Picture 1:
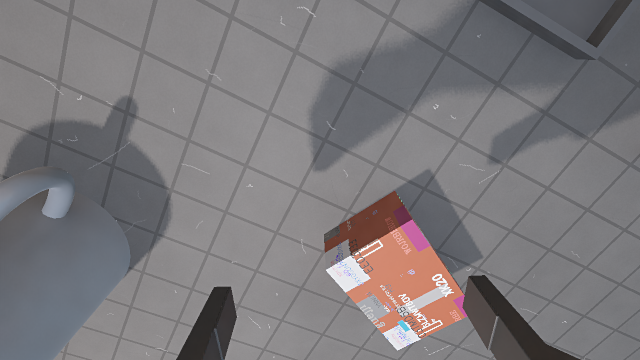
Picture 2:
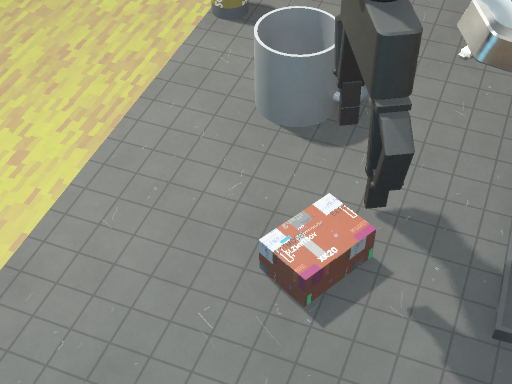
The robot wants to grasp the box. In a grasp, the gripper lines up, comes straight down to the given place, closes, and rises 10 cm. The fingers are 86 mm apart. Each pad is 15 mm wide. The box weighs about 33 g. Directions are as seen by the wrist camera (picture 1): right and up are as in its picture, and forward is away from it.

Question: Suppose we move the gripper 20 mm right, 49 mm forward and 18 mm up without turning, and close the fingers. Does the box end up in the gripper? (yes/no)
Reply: no

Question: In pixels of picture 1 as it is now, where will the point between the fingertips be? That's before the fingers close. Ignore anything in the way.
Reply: [377, 226]

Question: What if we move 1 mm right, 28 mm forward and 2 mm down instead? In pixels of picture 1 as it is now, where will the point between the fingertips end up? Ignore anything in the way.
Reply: [346, 278]

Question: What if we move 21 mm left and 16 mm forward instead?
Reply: [295, 282]
